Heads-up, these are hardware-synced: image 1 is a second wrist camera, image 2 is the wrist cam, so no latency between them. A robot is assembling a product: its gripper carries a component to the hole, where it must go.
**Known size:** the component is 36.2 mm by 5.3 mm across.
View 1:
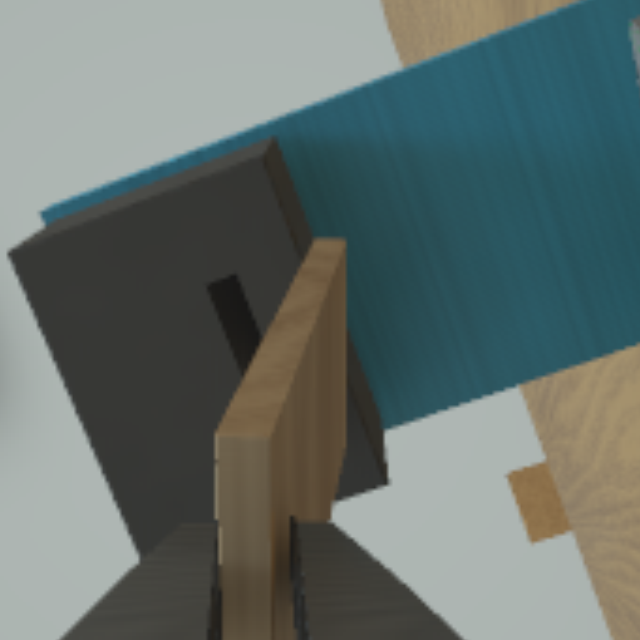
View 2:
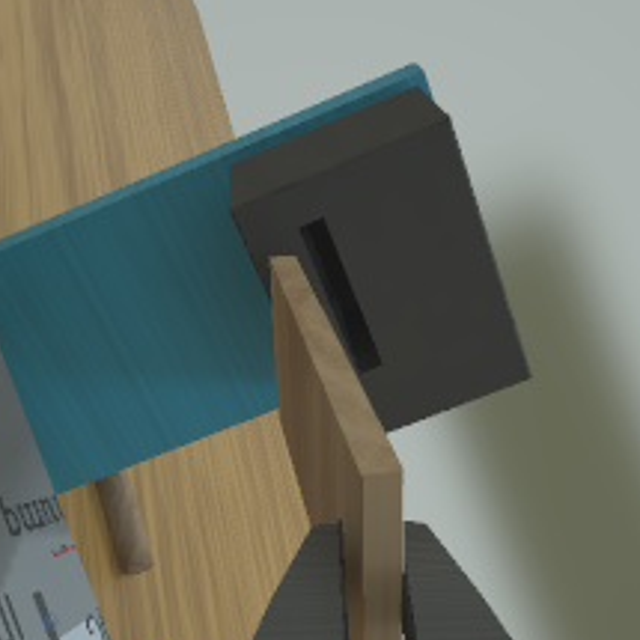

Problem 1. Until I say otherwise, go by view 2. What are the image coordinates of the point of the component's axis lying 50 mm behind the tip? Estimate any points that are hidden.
(325, 443)
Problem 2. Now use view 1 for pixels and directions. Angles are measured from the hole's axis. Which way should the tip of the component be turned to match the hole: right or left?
Left
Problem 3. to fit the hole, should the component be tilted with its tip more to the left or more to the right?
left
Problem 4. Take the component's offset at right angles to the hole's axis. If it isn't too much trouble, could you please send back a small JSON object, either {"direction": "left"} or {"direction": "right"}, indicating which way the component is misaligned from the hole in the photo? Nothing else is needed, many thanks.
{"direction": "right"}
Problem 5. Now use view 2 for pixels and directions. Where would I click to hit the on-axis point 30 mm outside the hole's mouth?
(358, 356)
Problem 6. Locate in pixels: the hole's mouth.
(342, 299)
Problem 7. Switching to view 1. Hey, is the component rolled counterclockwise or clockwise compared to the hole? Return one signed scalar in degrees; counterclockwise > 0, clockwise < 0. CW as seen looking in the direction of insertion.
-20
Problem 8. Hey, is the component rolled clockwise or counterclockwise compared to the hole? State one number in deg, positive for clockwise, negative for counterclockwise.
20
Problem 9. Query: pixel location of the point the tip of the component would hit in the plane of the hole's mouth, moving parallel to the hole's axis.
(331, 338)
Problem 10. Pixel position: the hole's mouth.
(259, 375)
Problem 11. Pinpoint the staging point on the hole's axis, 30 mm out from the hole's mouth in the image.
(246, 428)
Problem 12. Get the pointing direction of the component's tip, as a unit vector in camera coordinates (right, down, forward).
[0.15, -0.29, 0.95]
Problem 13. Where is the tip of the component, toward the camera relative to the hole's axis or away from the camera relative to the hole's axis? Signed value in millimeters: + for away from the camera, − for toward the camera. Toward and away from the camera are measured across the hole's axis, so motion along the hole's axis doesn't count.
-8
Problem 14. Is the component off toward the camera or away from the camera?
toward the camera
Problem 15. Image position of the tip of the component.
(331, 344)
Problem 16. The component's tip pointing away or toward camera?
toward
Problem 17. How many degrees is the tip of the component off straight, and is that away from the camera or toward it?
3°, toward the camera
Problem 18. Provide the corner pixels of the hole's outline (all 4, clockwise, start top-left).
(205, 284), (236, 273), (310, 462), (280, 473)
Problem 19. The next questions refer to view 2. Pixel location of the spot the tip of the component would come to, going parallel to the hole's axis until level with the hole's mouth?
(285, 330)
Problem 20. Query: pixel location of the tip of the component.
(286, 338)
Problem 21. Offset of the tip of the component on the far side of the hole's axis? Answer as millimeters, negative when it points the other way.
5
